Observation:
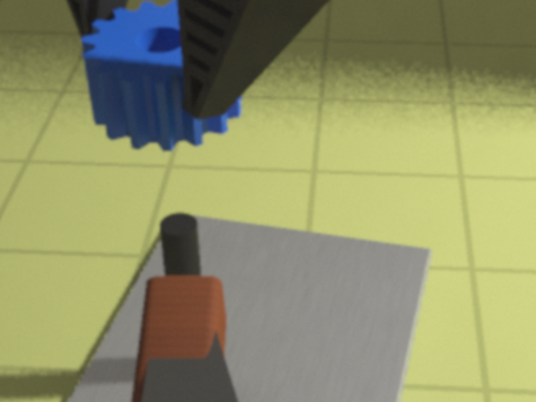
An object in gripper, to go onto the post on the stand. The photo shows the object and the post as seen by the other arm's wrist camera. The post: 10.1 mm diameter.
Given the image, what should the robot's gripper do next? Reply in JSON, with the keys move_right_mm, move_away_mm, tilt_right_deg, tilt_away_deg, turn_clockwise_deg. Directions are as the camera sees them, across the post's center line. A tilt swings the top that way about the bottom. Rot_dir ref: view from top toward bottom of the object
{"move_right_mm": 0.1, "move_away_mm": 0.0, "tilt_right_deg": 1, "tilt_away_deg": 5, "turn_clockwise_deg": 0}
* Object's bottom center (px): [167, 105]
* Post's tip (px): [178, 223]
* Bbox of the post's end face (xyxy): [159, 212, 197, 235]
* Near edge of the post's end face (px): [179, 235]
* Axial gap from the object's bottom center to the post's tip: 35.6 mm
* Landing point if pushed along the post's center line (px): [178, 223]
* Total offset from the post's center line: 0.1 mm
